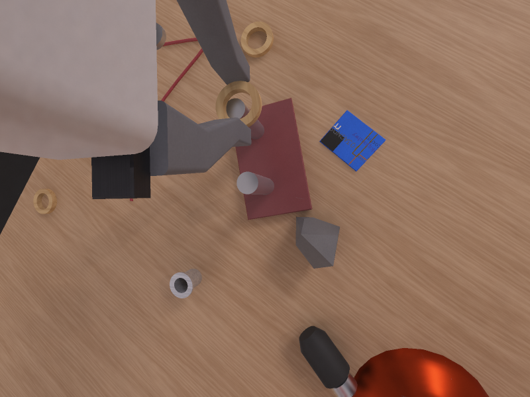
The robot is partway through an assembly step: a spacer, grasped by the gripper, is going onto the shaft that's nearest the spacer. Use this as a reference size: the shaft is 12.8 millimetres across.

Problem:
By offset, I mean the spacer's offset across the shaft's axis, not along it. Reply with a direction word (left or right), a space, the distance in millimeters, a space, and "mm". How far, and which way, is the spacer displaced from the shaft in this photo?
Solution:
right 4.3 mm

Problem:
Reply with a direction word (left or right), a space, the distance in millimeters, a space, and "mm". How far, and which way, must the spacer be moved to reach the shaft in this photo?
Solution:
left 4.3 mm

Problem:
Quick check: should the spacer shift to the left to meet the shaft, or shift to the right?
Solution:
It should shift to the left.
